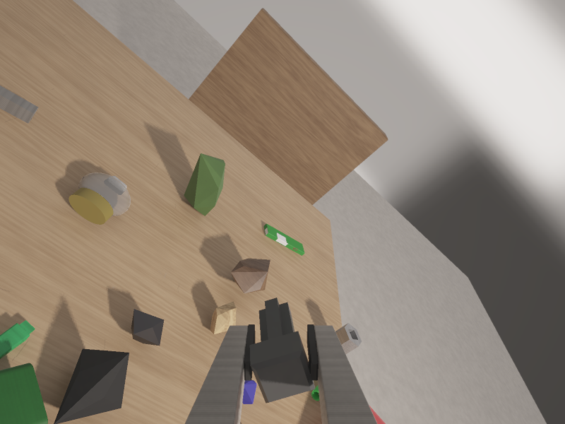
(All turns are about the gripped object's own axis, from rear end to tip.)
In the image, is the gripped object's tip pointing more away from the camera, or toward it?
away

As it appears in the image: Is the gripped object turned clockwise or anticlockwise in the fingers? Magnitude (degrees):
anticlockwise, 16°

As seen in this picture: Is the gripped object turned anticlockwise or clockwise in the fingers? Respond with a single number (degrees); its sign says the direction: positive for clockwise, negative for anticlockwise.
-16

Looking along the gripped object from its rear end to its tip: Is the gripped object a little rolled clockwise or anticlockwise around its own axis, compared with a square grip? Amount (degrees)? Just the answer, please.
anticlockwise, 16°
